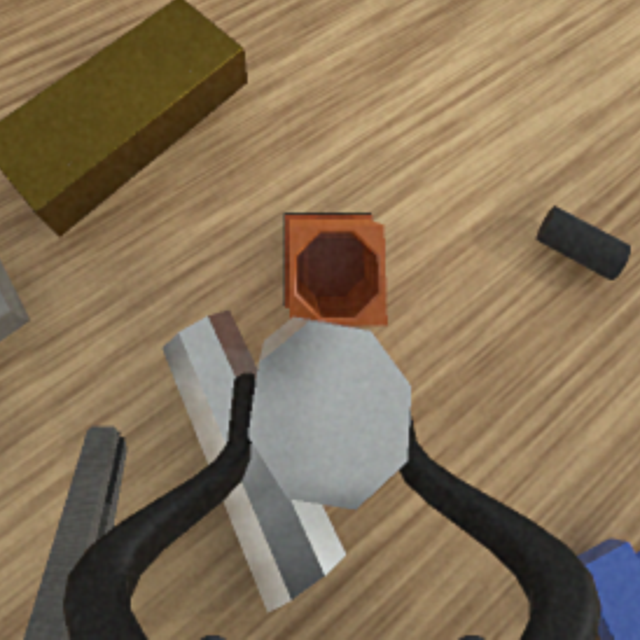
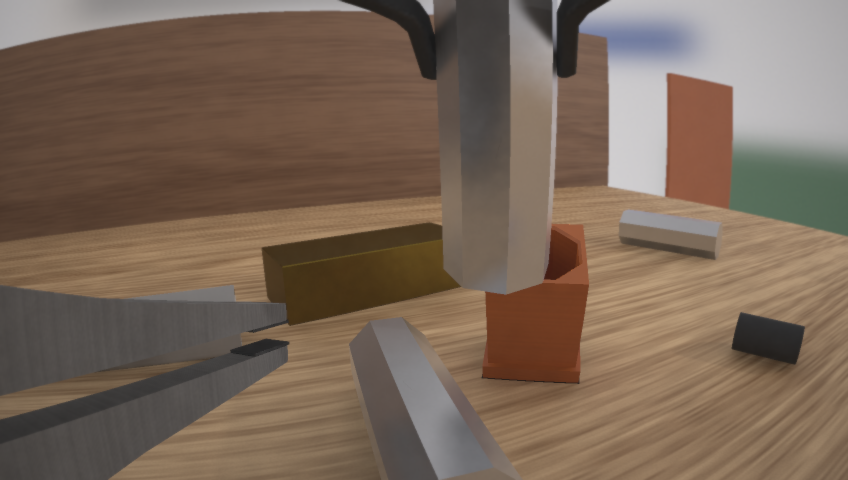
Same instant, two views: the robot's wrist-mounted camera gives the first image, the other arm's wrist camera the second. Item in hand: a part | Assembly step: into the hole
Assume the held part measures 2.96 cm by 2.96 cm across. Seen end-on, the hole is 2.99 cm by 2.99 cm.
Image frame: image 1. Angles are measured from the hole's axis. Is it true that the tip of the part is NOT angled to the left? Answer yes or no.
no
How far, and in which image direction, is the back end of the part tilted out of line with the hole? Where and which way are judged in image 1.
2° to the right
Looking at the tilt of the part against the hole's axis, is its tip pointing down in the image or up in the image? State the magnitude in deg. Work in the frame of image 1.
down, 11 degrees
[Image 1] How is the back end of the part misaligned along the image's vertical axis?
Tilted up
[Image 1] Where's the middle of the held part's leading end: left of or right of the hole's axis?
left
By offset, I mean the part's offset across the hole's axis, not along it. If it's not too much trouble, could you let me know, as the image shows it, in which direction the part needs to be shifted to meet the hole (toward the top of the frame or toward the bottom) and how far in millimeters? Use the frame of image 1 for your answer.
Toward the top of the frame, 27.4 mm
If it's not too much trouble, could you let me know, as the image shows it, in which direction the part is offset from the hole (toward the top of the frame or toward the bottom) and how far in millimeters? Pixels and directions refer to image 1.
Toward the bottom of the frame, 27.4 mm
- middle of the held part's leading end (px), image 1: [305, 367]
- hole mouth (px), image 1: [337, 274]
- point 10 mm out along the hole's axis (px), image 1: [339, 278]
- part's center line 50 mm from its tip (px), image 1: [316, 385]
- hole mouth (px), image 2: [538, 250]
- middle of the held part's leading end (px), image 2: [496, 266]
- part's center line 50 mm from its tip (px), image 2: [498, 97]
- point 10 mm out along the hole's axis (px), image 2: [538, 227]
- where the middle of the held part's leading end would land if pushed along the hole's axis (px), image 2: [497, 301]
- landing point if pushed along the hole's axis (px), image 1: [304, 355]
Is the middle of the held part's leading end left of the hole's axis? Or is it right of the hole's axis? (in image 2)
left
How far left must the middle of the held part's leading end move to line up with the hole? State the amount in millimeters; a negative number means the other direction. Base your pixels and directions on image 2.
-13.5
